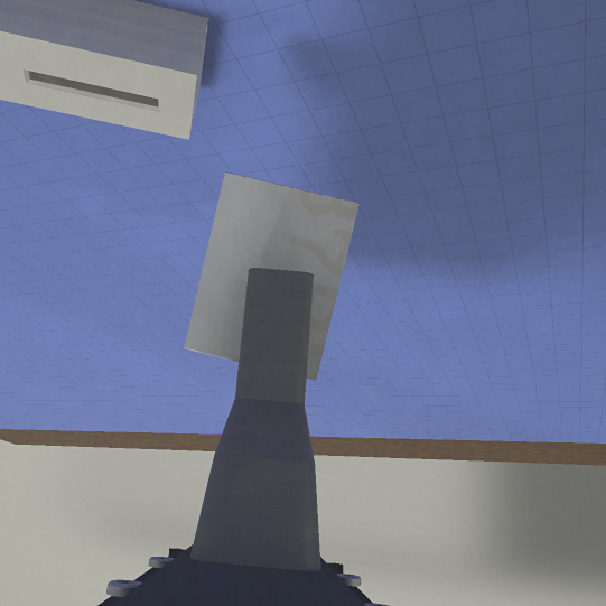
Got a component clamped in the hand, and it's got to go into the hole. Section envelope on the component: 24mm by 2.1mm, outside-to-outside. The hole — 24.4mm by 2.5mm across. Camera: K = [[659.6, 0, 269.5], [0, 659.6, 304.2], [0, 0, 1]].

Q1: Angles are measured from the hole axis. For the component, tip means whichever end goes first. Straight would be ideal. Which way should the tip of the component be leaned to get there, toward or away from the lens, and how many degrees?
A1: Away from the lens, 26.9°

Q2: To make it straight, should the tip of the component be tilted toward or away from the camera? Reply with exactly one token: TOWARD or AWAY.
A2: AWAY

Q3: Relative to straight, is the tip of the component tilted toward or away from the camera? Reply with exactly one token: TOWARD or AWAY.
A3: TOWARD

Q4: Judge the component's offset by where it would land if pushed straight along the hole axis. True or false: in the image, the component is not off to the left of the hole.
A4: True

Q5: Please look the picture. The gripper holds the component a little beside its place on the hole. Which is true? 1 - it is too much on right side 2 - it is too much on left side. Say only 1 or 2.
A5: 1

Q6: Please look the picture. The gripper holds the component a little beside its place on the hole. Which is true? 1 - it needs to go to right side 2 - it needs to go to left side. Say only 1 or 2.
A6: 2

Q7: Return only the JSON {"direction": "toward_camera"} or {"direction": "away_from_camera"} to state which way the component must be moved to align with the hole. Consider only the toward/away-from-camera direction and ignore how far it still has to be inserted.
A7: {"direction": "away_from_camera"}
